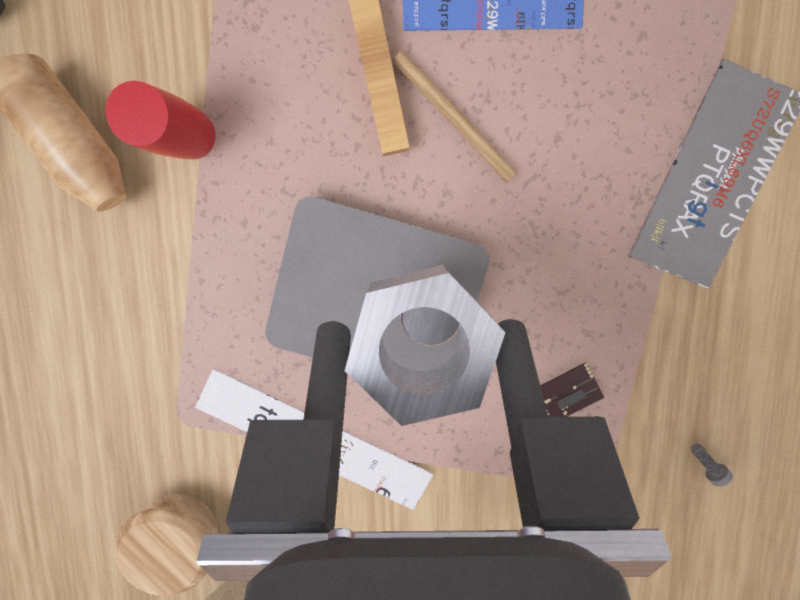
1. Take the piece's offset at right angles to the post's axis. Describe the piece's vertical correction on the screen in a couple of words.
Move it down

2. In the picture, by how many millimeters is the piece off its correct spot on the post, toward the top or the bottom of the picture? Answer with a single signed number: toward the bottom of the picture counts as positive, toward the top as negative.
-2 mm

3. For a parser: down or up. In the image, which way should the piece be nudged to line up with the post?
down

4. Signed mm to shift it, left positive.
-5 mm

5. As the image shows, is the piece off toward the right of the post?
No
